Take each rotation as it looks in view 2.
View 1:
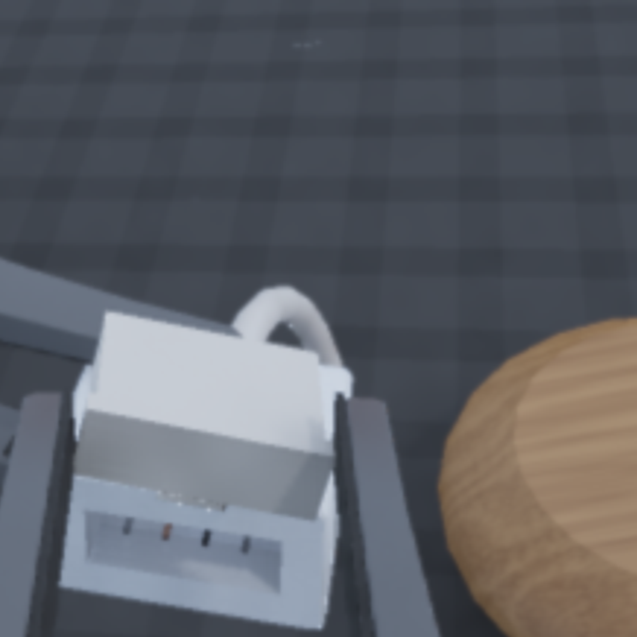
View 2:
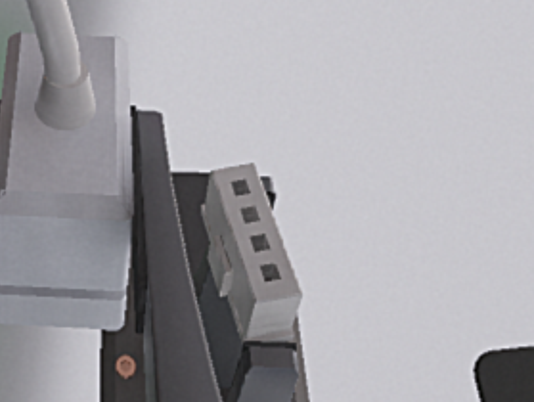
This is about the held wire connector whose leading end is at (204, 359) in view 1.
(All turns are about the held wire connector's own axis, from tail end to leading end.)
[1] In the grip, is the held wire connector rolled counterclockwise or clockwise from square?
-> Counterclockwise
